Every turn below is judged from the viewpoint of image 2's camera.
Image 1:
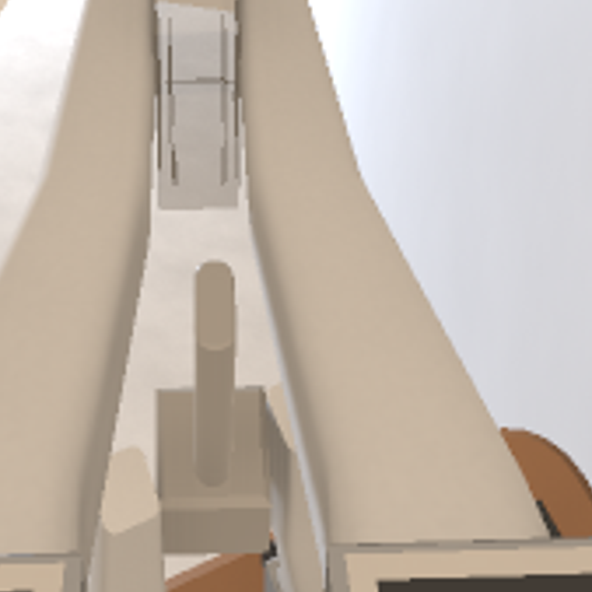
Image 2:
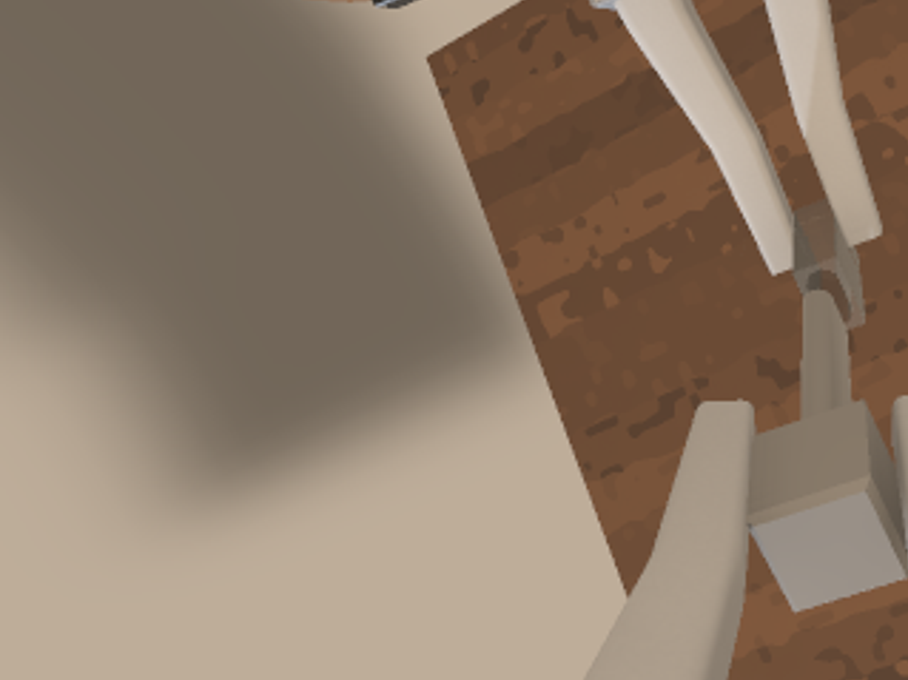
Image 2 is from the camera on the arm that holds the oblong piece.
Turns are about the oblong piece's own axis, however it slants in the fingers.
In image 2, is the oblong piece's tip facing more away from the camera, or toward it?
Away
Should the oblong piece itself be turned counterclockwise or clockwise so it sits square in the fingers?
Clockwise
